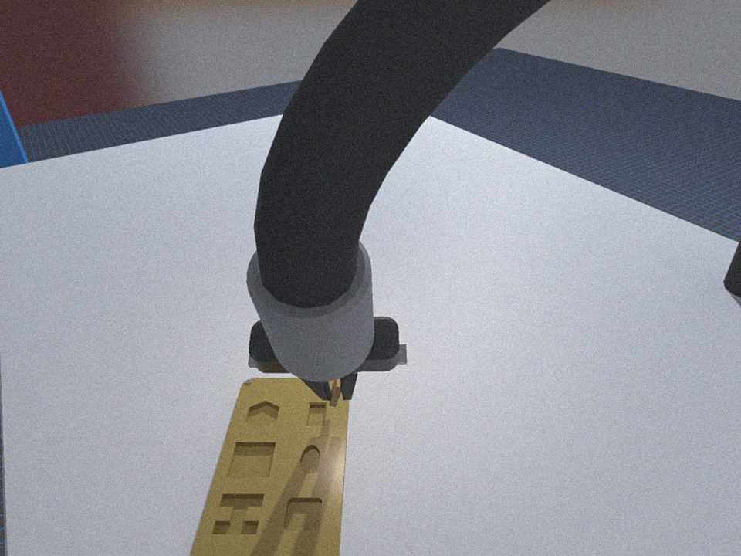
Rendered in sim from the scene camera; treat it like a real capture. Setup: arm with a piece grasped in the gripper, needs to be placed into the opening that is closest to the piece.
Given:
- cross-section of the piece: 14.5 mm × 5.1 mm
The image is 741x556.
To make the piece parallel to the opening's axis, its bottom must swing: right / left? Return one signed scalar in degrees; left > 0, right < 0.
-17
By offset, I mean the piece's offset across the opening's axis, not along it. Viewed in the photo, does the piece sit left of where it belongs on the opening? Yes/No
No
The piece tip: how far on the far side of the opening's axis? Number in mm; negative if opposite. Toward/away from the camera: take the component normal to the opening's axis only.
+1.8
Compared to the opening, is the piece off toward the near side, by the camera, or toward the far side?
Toward the far side, 1.8 mm.
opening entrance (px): [316, 413]
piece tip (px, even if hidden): [332, 399]
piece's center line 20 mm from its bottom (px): [339, 382]
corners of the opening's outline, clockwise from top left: [309, 403], [325, 403], [323, 425], [306, 425]
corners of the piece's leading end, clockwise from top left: [330, 392], [336, 393], [334, 407], [329, 406]
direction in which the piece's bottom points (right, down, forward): [-0.28, 0.78, 0.55]
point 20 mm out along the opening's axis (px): [314, 395]
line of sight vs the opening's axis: 42°
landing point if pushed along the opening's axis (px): [333, 409]
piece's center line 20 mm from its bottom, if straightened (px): [331, 380]
